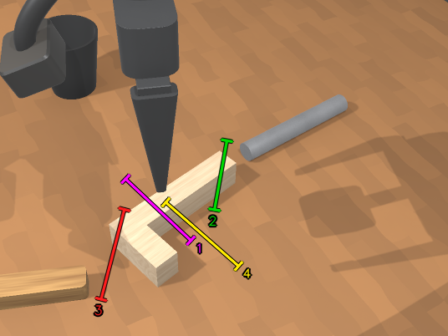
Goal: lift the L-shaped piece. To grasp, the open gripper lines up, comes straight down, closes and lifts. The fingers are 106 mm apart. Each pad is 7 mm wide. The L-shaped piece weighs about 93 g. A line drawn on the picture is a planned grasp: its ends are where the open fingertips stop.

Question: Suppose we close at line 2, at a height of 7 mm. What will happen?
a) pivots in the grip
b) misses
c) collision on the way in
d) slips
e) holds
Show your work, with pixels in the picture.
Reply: Open fingertips: (214, 209) and (226, 140)
Way in: clear.
The fingers overlap it by 24 mm from their tips.
They meet a corner or a slope.
That's too steep for friction to hold.
Answer: d
